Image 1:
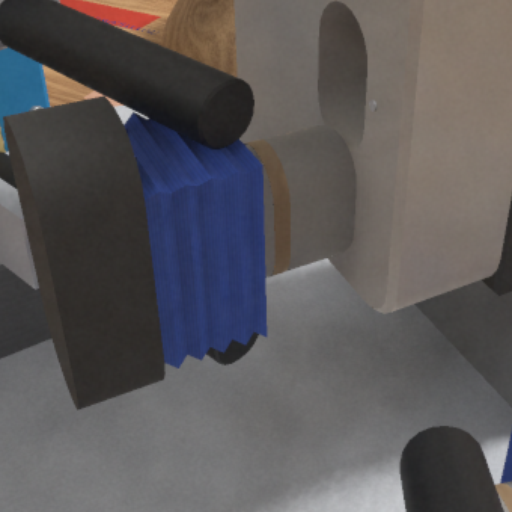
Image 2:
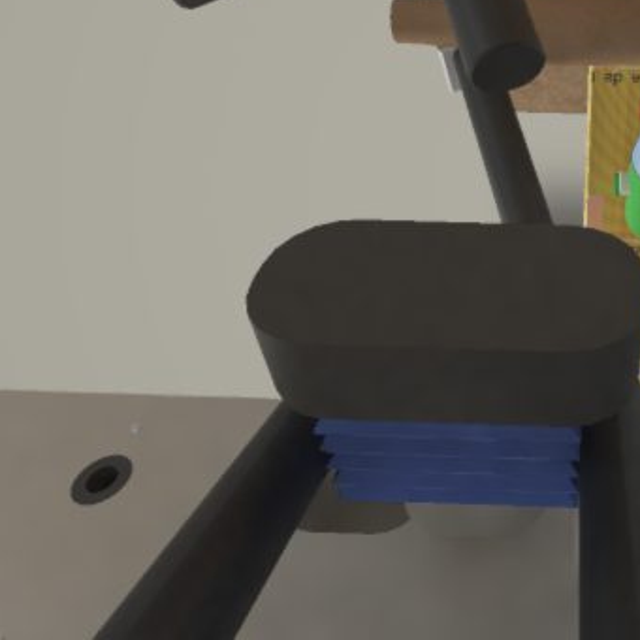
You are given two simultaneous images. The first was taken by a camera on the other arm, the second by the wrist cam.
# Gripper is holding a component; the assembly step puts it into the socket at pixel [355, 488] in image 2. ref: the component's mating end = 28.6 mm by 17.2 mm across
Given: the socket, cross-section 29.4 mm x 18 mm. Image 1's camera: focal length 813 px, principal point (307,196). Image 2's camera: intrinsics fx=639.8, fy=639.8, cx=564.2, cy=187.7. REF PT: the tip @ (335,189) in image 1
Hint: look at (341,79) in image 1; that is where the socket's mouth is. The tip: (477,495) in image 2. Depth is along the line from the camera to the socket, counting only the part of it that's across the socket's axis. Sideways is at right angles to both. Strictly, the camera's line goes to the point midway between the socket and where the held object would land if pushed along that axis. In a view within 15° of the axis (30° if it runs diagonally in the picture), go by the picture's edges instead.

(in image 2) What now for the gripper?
Shift the component 22.6 mm left and 10.4 mm away from the camera. Then slide it straight in.
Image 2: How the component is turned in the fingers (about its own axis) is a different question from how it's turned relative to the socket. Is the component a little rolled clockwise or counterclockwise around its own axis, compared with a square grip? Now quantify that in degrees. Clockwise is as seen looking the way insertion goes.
0 deg
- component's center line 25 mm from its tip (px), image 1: (221,221)
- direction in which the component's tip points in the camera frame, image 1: [0.89, -0.25, 0.39]
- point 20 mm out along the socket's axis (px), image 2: (336,428)
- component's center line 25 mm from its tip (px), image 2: (468,418)
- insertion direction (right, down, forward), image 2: [-0.02, 0.82, 0.57]
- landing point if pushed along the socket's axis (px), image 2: (477,495)
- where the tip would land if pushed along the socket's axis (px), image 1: (335,189)
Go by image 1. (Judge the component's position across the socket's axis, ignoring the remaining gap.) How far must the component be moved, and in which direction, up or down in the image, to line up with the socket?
20.5 mm up
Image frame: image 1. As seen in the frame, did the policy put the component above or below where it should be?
Below
